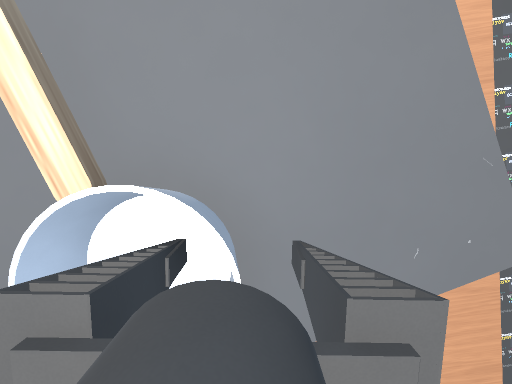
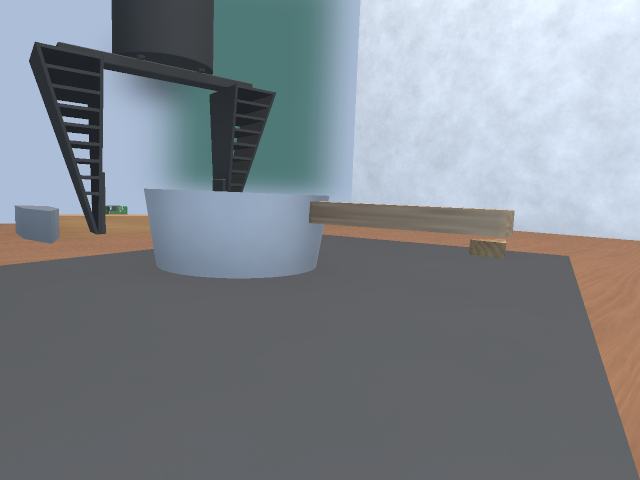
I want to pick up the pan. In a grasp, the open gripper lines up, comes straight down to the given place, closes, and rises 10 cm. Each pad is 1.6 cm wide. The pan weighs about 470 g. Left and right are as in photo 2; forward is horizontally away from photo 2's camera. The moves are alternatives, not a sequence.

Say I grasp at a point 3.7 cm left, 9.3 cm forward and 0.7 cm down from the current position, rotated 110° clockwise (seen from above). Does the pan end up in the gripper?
No.

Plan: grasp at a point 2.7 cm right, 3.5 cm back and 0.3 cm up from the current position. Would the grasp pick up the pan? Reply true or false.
false
